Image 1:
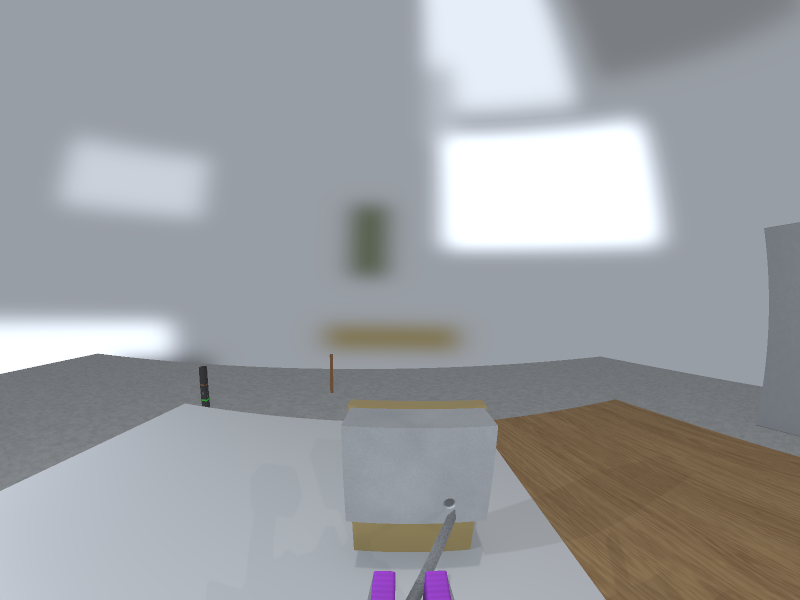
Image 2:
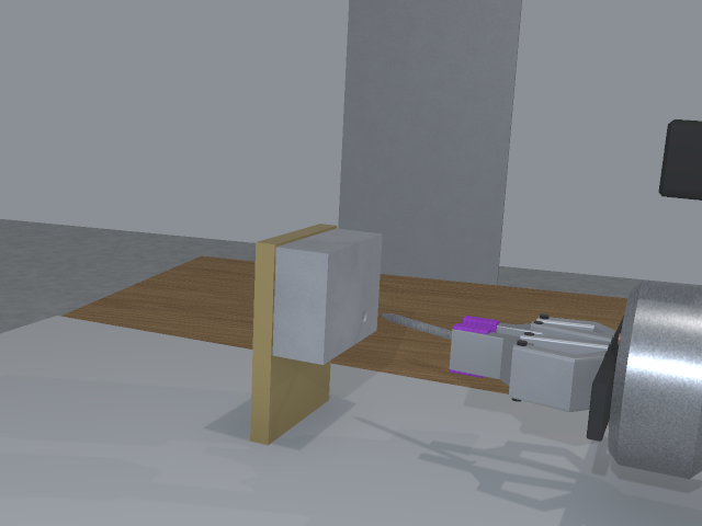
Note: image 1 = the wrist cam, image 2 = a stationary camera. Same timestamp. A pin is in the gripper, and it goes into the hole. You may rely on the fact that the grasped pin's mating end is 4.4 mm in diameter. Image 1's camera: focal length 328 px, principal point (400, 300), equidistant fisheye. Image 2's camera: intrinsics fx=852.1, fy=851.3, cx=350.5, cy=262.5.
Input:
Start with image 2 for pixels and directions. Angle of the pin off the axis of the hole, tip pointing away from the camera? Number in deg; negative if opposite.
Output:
20.0
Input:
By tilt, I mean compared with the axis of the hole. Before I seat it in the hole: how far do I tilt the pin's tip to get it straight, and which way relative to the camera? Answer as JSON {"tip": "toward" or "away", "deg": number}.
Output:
{"tip": "toward", "deg": 20.0}
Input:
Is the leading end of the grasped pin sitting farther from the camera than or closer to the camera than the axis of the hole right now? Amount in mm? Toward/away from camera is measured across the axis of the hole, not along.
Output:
0 mm
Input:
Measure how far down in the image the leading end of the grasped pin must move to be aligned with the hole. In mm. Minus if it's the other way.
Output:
2
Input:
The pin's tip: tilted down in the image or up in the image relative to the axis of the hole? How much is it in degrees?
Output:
up, 6.0 deg
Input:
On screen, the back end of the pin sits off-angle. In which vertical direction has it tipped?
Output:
Down
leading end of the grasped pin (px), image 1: (454, 510)
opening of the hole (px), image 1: (449, 503)
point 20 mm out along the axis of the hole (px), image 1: (455, 528)
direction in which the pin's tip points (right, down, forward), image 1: [0.36, 0.01, 0.93]
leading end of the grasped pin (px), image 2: (380, 314)
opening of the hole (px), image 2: (364, 316)
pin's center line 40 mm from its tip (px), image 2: (440, 332)
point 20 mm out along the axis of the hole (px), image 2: (399, 321)
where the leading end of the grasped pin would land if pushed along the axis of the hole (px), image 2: (365, 312)
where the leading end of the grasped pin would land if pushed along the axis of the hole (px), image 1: (452, 500)
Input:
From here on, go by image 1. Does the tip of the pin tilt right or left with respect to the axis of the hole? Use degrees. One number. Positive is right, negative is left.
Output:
20.2
